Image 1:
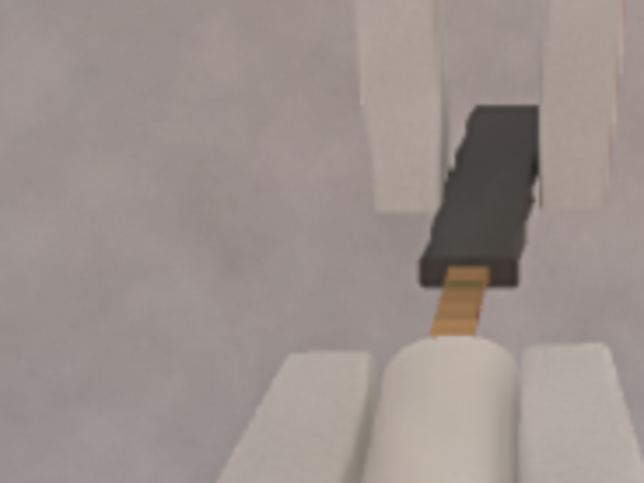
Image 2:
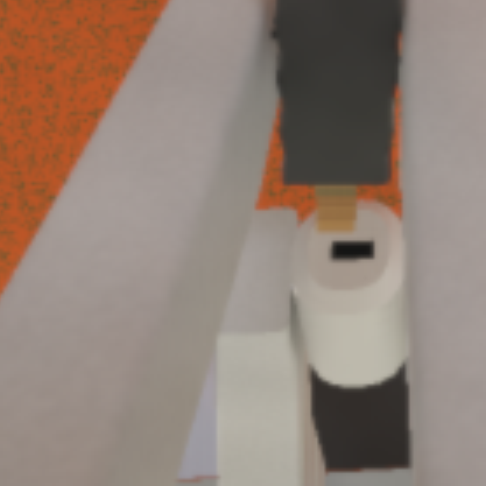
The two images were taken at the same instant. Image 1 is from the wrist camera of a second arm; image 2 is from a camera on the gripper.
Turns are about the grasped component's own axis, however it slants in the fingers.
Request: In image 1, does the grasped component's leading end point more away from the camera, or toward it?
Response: toward
